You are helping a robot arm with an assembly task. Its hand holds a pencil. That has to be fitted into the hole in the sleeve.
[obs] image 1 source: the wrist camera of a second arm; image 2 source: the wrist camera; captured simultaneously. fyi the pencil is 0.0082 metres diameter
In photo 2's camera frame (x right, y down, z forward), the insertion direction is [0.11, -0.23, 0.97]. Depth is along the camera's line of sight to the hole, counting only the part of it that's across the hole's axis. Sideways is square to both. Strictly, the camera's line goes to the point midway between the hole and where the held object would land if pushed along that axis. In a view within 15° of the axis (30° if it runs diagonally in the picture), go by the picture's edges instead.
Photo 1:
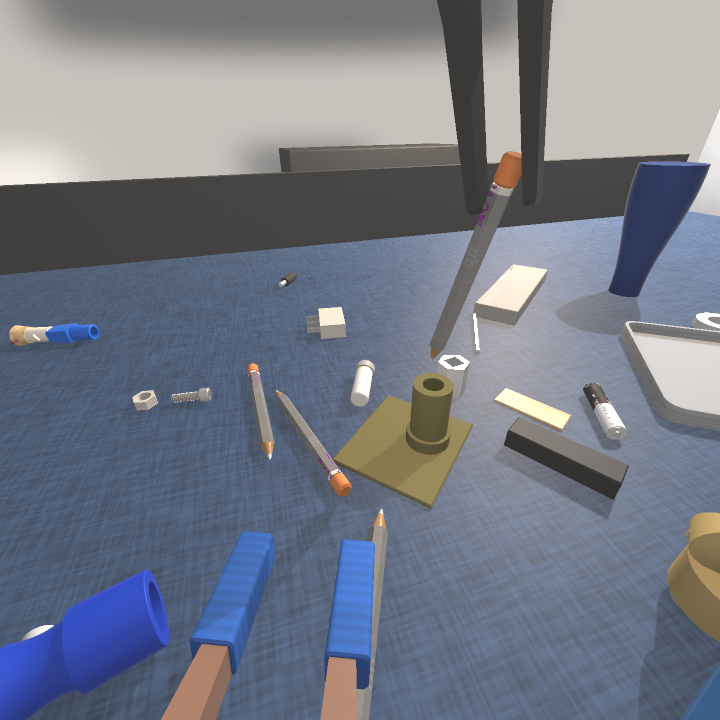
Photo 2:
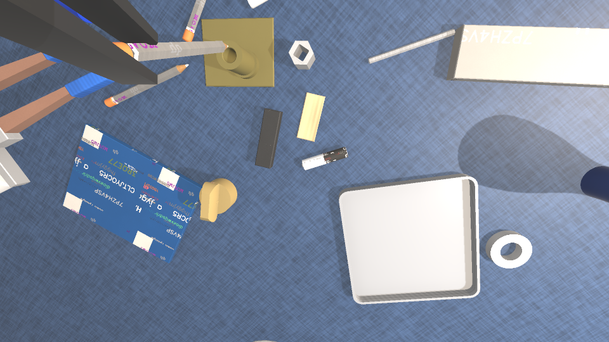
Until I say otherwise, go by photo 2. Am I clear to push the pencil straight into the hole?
Not yet. Swing the pencil's rear end 16° up in the image, pivoting on its leading end. Shift the pencil 5.1 mm down in the image and 1.6 mm away from the camera. Then push it straight in.
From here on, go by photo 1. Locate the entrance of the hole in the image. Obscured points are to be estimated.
[433, 384]
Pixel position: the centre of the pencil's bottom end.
[431, 360]
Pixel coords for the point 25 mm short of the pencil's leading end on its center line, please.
[446, 324]
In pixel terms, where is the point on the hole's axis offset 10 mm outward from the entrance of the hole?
[434, 368]
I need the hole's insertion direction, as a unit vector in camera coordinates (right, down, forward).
[0.02, 0.85, 0.53]
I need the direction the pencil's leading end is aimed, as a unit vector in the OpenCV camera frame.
[-0.15, 0.69, 0.70]
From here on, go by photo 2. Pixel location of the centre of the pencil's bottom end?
[227, 46]
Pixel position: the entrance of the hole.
[229, 55]
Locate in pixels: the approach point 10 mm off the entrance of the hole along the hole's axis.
[223, 52]
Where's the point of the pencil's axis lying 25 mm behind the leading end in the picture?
[209, 47]
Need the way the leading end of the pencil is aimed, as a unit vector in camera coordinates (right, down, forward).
[0.22, -0.47, 0.86]
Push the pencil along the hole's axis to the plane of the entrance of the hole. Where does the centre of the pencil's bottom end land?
[233, 50]
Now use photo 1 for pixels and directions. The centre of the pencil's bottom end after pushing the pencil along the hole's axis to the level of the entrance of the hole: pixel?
[429, 378]
